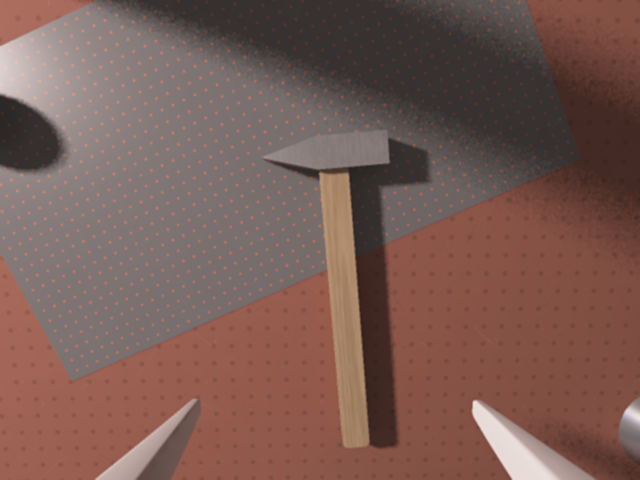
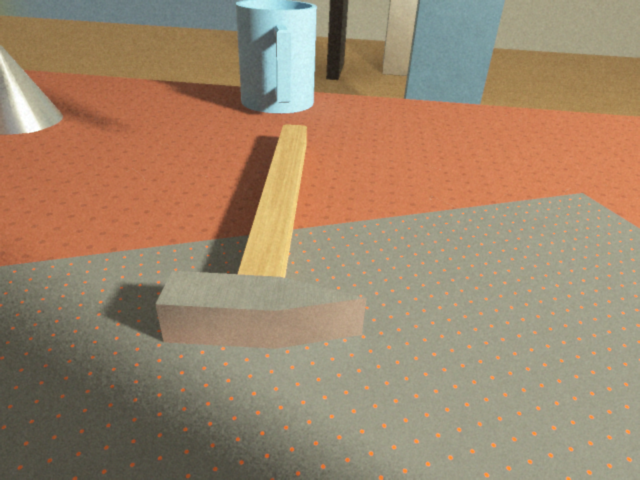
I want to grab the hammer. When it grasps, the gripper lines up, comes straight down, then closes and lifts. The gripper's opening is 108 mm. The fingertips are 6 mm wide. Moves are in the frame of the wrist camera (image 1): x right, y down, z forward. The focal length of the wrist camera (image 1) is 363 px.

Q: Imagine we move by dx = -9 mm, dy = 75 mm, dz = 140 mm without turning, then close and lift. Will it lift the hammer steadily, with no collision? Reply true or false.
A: false

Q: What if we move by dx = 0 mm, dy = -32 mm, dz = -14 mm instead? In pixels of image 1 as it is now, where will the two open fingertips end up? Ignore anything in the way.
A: (188, 333) and (488, 335)

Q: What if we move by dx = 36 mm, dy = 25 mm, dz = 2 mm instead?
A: (291, 466) and (559, 466)

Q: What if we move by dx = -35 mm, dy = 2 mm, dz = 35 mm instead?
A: (153, 377) and (373, 378)

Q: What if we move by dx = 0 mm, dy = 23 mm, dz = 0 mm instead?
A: (200, 464) and (472, 464)

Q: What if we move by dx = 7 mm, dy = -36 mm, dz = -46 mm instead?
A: (169, 351) and (568, 353)

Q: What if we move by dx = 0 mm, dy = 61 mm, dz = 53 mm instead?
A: (232, 474) and (432, 474)

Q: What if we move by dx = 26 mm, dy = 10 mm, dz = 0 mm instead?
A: (267, 431) and (539, 431)
